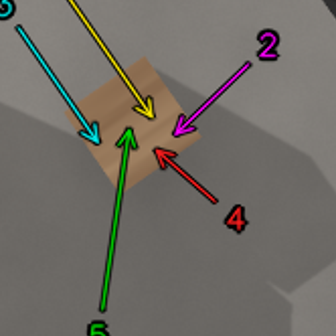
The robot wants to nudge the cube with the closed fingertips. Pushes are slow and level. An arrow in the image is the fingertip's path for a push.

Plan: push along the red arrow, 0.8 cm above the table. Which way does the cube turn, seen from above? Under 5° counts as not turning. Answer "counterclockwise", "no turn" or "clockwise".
no turn
